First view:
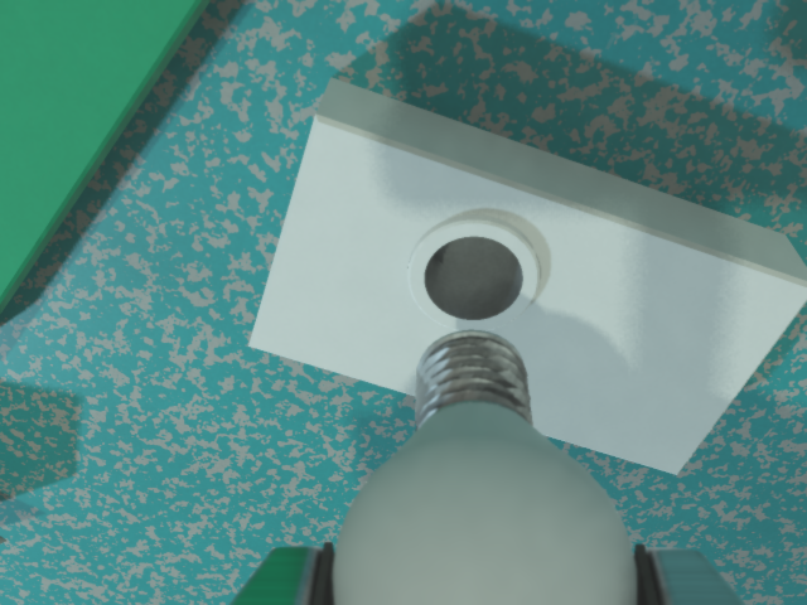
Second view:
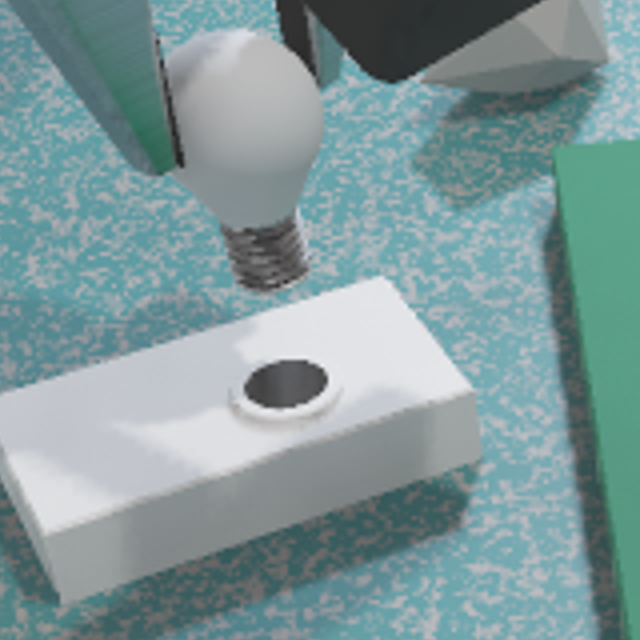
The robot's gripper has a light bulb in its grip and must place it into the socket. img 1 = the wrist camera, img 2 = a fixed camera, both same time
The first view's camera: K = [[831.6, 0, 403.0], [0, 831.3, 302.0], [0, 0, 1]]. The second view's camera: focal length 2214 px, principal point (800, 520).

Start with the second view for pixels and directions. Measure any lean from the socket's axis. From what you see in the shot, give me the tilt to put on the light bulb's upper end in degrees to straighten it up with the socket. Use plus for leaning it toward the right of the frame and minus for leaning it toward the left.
2°
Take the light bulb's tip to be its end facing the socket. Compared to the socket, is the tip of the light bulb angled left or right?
Right.
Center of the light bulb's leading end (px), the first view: (470, 370)
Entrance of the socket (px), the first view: (473, 279)
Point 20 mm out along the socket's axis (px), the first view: (474, 359)
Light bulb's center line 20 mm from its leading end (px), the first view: (477, 489)
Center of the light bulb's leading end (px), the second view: (273, 273)
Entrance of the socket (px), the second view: (286, 383)
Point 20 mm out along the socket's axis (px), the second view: (268, 293)
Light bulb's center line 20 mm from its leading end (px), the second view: (249, 175)
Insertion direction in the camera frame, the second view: [0.00, 0.76, 0.65]
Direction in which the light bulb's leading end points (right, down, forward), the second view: [0.04, 0.75, 0.66]
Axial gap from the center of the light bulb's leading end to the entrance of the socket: 2.47 cm
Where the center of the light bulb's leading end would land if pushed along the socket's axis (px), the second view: (294, 386)
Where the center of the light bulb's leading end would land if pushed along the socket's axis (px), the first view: (470, 269)
